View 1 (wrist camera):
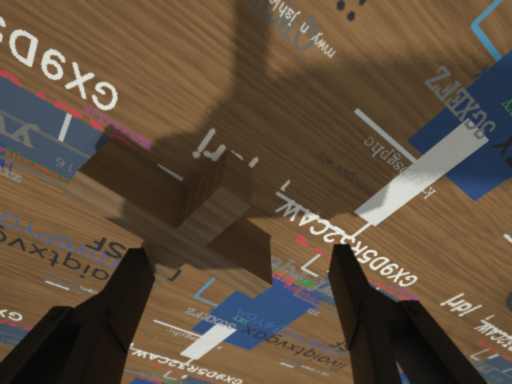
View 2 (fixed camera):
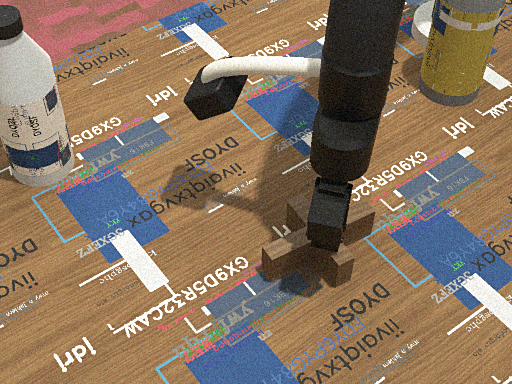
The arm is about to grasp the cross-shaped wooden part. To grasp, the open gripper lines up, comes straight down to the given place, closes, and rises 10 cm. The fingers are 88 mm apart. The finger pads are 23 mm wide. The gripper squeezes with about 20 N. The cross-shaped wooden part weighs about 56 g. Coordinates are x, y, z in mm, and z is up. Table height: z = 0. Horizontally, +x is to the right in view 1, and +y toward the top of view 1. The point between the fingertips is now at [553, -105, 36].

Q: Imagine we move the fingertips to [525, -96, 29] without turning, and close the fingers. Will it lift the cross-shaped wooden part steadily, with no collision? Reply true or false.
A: true

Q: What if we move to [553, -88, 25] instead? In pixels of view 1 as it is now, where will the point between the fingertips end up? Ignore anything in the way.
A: [239, 221]

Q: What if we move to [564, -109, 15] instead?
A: [262, 238]
